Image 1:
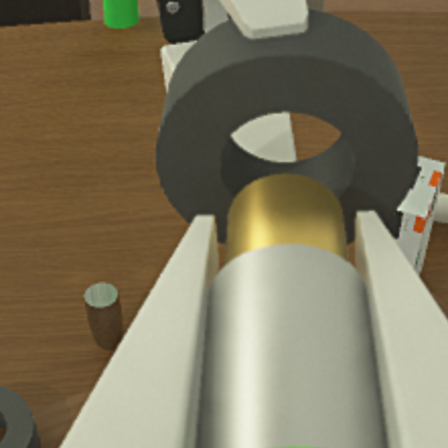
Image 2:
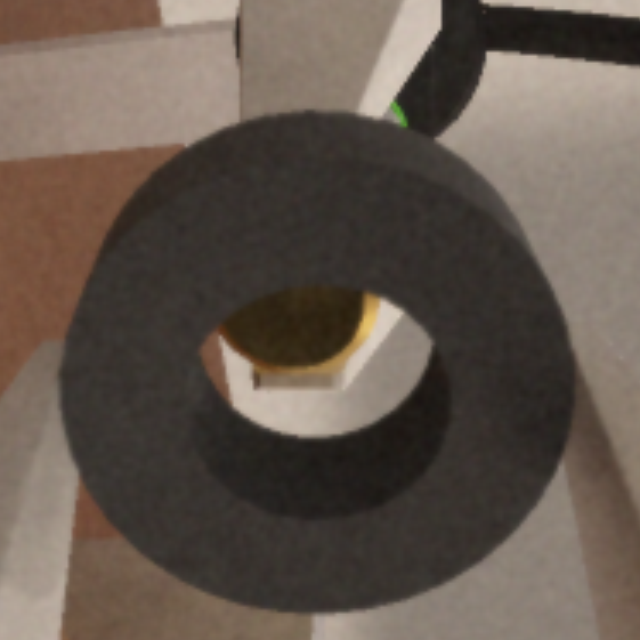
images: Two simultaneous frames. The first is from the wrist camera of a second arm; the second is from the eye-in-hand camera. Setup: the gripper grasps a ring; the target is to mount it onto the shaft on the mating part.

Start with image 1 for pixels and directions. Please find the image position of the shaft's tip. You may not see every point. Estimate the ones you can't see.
(285, 215)

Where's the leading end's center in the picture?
(287, 167)

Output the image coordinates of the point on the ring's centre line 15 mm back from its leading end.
(286, 128)

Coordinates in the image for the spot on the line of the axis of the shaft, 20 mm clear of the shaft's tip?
(284, 164)

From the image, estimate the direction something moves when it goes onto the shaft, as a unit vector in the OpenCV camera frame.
[0.01, 0.59, -0.81]

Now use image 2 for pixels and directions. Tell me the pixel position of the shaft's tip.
(290, 302)

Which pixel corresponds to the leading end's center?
(315, 334)

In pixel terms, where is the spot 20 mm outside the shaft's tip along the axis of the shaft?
(272, 366)

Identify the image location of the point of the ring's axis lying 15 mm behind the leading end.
(317, 386)

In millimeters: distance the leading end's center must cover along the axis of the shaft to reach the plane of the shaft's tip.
11.7 mm

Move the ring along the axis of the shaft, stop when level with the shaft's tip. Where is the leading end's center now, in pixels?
(323, 298)

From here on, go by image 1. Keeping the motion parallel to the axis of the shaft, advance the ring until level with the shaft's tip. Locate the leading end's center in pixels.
(288, 198)

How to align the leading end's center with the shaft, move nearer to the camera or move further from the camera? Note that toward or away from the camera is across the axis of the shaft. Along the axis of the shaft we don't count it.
further

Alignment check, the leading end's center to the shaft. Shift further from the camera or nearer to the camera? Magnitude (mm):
4.7 mm further

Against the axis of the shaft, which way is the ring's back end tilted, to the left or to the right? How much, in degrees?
0.4 deg right

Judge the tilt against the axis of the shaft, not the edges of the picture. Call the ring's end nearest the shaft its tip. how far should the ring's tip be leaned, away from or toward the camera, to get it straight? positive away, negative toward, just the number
-6.2°

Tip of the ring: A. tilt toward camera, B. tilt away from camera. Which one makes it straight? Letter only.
A
